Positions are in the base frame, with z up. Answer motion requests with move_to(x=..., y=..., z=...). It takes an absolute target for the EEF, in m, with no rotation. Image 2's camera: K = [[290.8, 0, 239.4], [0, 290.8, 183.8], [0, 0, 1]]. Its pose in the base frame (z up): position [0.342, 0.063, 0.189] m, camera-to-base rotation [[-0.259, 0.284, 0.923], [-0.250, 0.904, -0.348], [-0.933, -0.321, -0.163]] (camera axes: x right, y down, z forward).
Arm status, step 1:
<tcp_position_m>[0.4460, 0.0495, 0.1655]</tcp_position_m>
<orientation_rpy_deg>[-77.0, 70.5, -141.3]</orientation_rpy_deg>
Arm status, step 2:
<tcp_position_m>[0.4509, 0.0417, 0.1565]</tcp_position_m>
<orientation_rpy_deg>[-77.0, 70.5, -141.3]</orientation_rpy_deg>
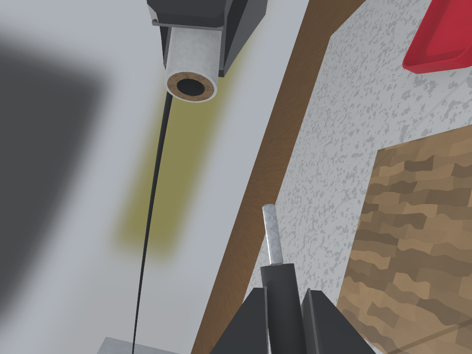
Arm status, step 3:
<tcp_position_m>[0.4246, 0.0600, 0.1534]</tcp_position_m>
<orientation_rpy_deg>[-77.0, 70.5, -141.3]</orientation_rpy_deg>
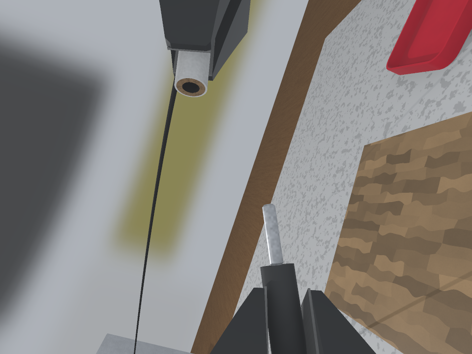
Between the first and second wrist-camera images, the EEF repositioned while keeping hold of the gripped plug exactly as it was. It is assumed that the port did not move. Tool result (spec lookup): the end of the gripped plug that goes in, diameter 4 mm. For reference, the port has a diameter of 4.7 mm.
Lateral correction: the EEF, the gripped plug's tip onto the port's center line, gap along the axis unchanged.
move_to(x=0.4121, y=0.0659, z=0.1802)
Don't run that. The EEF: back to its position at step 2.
move_to(x=0.4509, y=0.0417, z=0.1565)
